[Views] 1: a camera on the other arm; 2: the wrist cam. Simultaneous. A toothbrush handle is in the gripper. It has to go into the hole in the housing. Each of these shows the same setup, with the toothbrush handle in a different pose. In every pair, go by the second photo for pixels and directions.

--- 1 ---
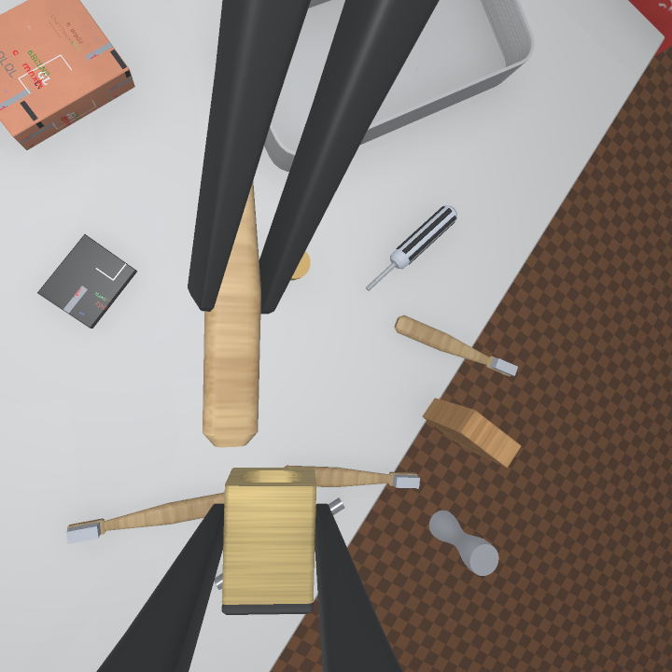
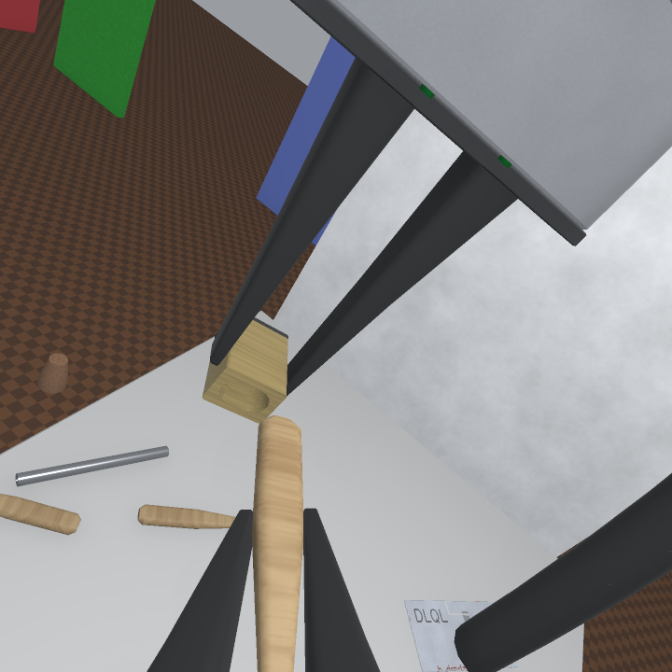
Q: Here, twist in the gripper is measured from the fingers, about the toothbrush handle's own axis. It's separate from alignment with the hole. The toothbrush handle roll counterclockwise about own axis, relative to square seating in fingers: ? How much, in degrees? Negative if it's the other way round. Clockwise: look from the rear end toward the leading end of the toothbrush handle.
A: -23
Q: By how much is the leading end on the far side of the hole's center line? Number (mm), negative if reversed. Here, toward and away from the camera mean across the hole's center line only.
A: 0

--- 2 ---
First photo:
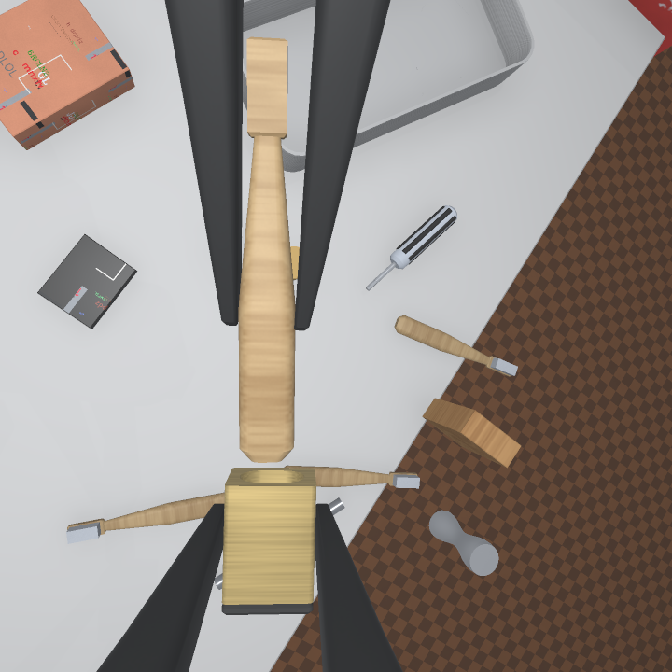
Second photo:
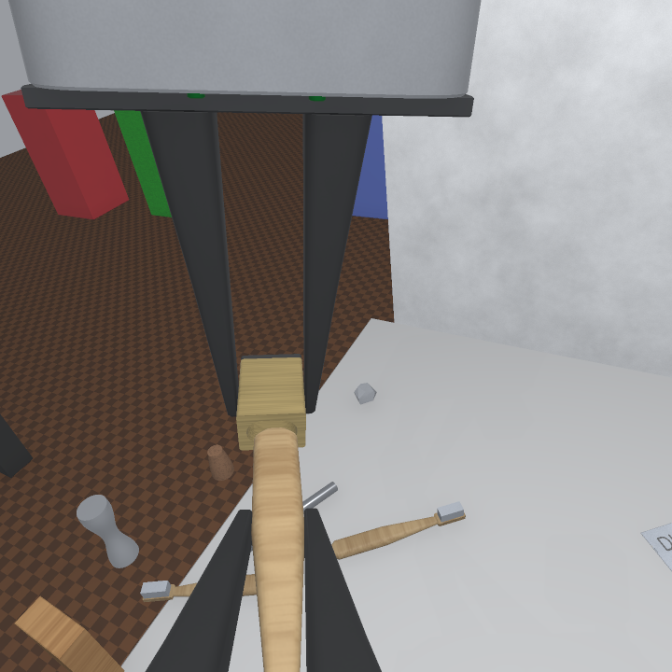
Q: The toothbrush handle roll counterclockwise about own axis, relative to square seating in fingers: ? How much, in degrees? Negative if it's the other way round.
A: 0
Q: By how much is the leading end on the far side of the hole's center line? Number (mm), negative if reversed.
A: -7

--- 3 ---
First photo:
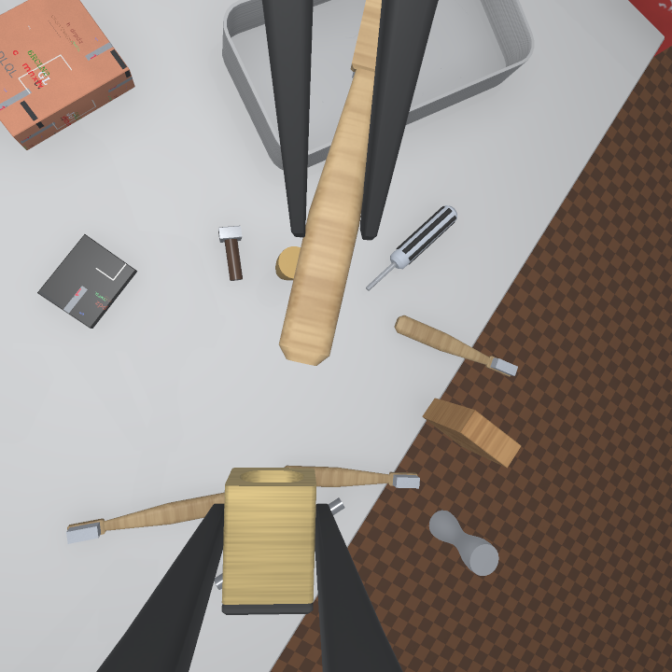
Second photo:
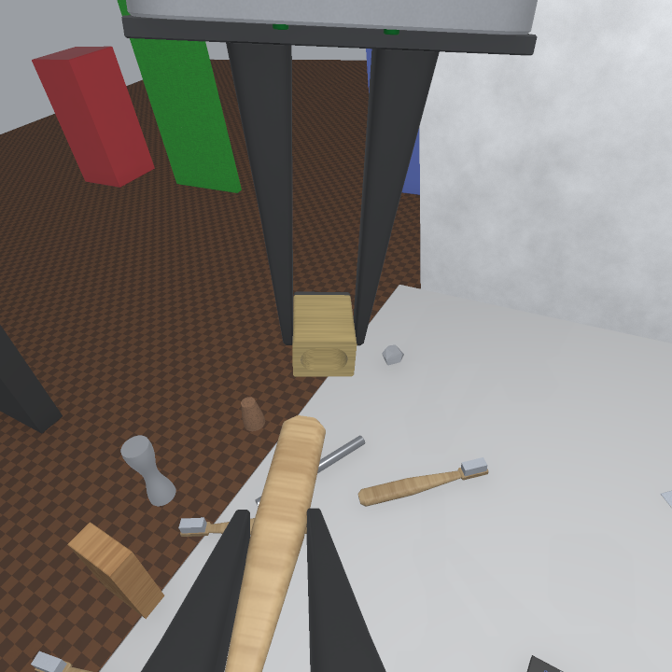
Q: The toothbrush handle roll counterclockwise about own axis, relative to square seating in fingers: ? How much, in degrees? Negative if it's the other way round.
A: 0
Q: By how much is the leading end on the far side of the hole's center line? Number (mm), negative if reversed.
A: -2

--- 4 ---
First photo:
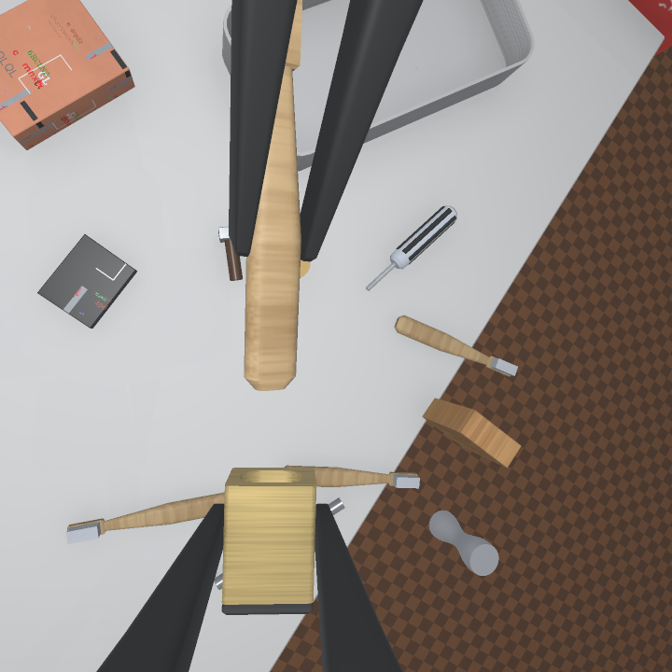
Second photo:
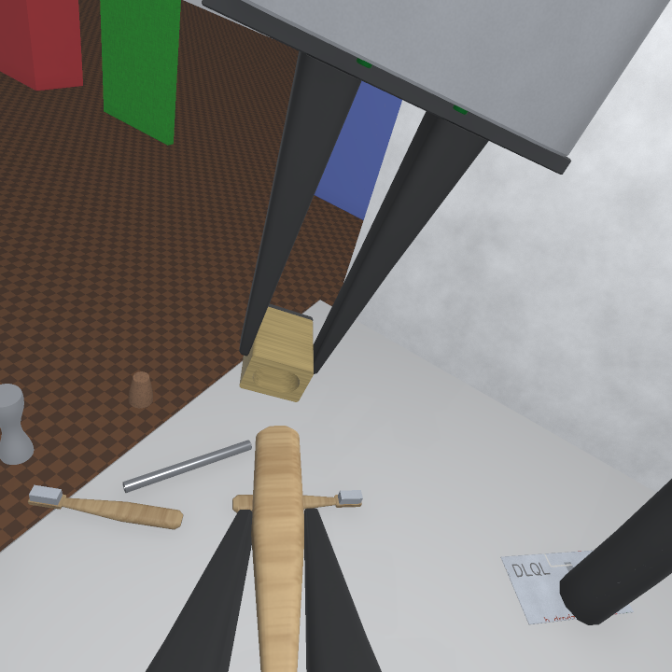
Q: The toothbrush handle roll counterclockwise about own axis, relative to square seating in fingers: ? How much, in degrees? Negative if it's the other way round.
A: 0
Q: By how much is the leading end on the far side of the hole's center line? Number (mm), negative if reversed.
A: -1

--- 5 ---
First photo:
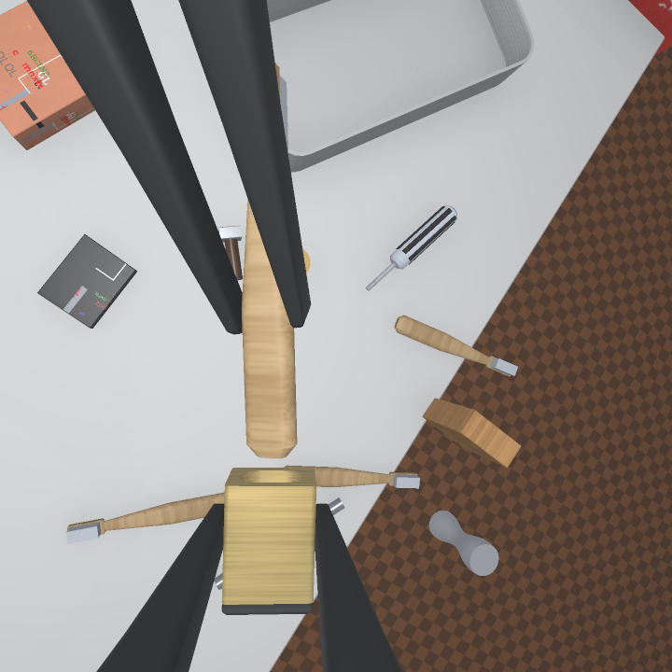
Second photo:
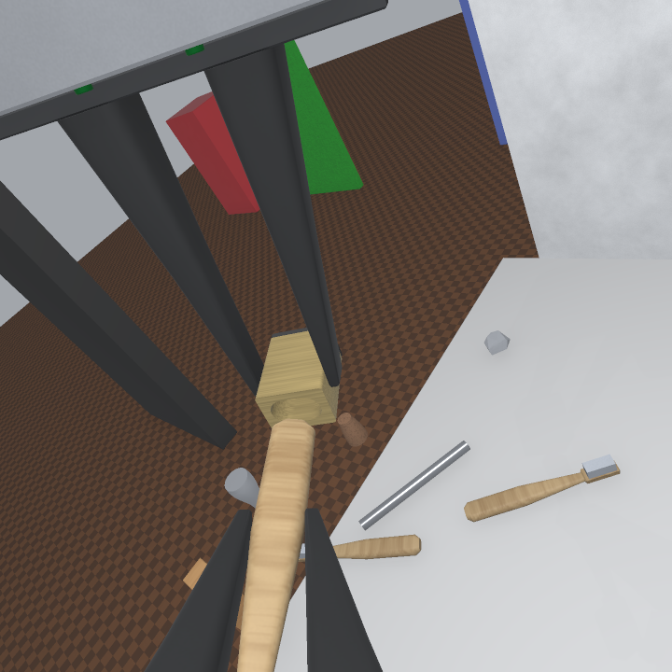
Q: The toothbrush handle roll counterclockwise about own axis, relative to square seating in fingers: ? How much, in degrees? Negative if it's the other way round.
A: 0
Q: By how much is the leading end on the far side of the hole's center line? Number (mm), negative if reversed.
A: 0

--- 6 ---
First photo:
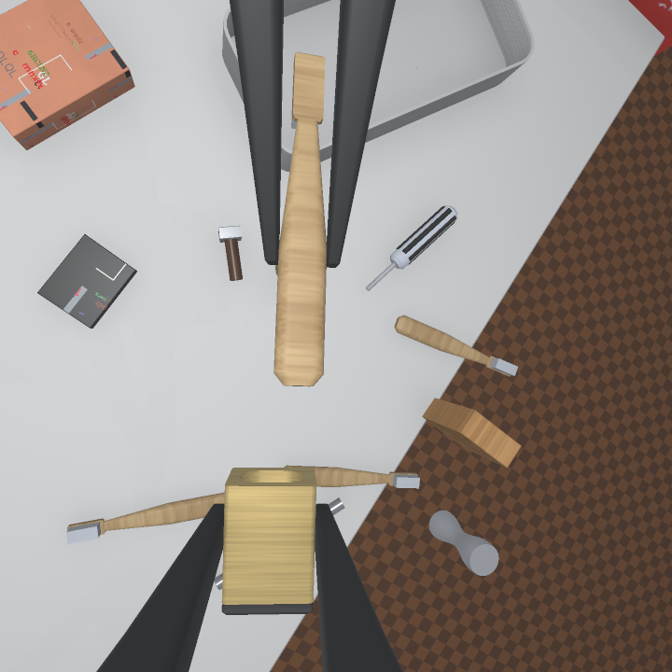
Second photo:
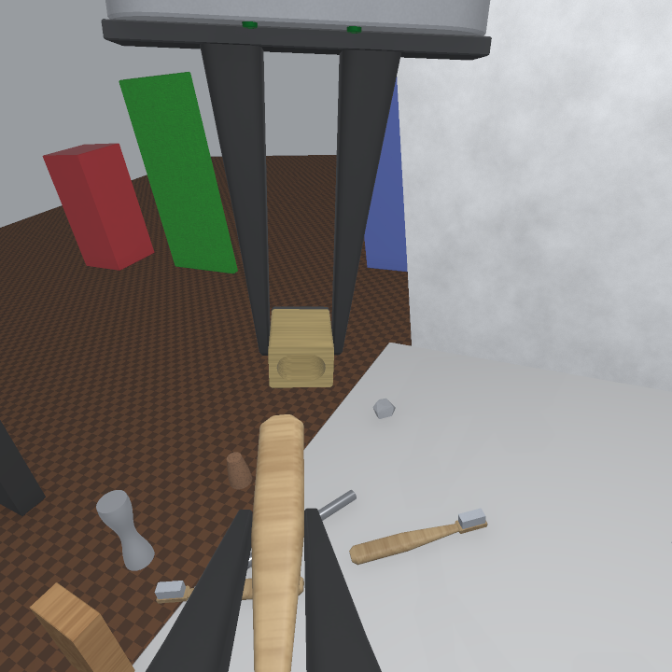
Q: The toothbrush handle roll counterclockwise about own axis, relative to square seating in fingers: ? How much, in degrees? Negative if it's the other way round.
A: 8
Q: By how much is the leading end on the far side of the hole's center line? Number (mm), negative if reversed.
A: 5
